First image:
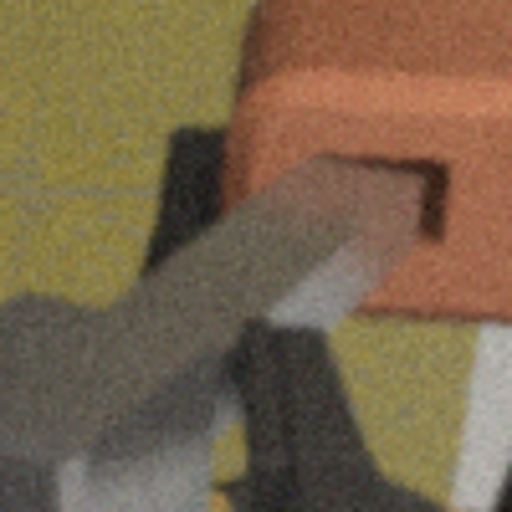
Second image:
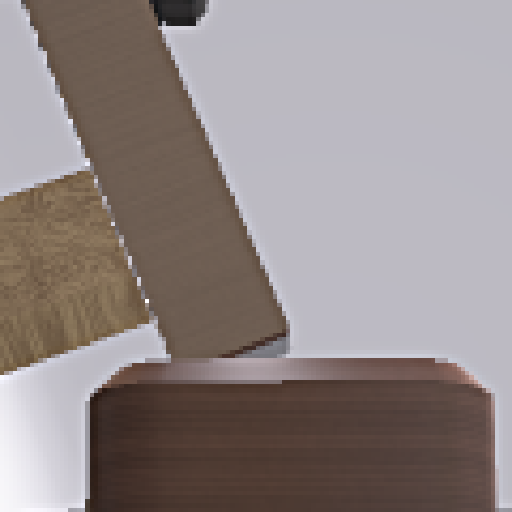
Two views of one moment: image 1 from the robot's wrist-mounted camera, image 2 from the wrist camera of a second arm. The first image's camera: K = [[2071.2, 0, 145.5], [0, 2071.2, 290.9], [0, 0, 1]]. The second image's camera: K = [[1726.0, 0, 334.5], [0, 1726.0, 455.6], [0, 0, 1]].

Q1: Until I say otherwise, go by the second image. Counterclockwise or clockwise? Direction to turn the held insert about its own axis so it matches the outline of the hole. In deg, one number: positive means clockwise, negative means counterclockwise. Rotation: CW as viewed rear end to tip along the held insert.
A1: 0

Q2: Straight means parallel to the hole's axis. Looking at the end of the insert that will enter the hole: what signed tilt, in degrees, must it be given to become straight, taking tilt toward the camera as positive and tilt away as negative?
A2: -2°

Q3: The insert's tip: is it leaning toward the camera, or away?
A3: toward

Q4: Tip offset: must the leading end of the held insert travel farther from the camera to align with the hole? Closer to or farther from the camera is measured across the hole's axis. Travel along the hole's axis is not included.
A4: No

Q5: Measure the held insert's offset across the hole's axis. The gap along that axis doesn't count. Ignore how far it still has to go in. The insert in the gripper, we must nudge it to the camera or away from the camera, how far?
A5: To the camera, 0.9 mm.
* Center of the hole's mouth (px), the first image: (379, 200)
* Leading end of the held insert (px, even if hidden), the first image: (363, 200)
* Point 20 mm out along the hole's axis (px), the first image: (384, 301)
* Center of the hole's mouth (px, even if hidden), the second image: (253, 389)
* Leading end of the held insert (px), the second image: (237, 365)
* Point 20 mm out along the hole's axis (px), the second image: (253, 161)
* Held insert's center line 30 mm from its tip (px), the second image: (107, 58)
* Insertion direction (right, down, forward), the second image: [0.01, 0.98, -0.20]
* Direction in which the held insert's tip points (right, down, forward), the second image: [0.39, 0.90, -0.19]
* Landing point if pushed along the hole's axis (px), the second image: (237, 391)
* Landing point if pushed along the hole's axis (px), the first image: (363, 190)
